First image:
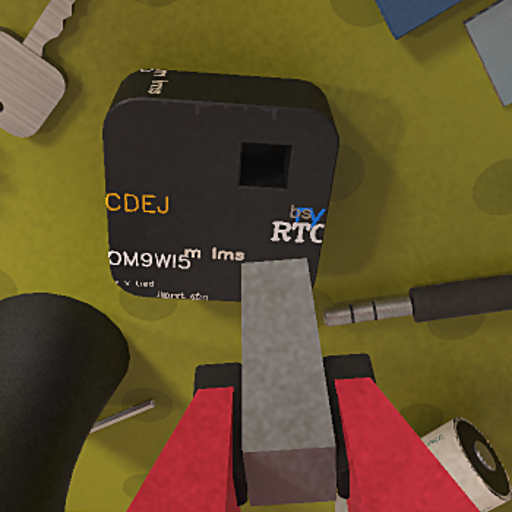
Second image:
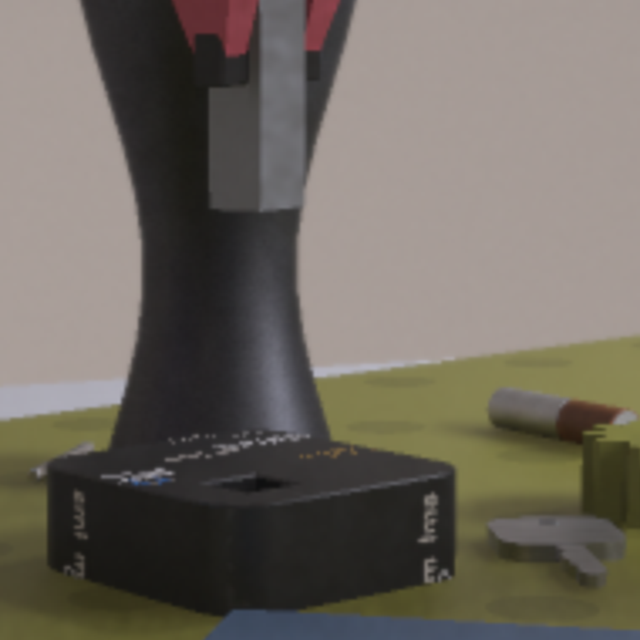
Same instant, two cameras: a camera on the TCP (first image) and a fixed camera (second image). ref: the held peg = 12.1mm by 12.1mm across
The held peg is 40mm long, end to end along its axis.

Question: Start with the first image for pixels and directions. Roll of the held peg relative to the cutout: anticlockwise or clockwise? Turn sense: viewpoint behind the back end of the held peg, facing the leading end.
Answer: anticlockwise
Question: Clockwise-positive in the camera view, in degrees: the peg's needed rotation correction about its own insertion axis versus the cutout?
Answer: 9.3°
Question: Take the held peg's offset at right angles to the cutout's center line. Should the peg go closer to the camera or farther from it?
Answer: Farther
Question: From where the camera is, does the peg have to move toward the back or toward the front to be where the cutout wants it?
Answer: back
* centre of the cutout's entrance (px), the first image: (265, 167)
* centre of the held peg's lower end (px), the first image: (275, 286)
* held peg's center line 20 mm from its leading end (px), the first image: (282, 365)
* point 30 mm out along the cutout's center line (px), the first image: (270, 232)
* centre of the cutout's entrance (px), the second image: (251, 483)
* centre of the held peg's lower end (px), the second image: (257, 207)
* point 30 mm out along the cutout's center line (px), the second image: (251, 321)
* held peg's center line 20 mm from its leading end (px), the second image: (256, 94)
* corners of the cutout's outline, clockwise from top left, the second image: (203, 482), (255, 474), (299, 483), (247, 492)
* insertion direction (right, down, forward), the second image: [0.03, 0.98, 0.21]
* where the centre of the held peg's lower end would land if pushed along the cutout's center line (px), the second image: (258, 484)
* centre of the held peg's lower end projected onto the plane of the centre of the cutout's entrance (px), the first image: (266, 160)
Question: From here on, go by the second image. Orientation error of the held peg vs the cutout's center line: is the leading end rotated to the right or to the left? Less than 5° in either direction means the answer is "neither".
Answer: neither
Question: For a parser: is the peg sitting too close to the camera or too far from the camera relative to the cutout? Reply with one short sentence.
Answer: It is too close to the camera.
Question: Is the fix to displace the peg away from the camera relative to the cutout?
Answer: Yes
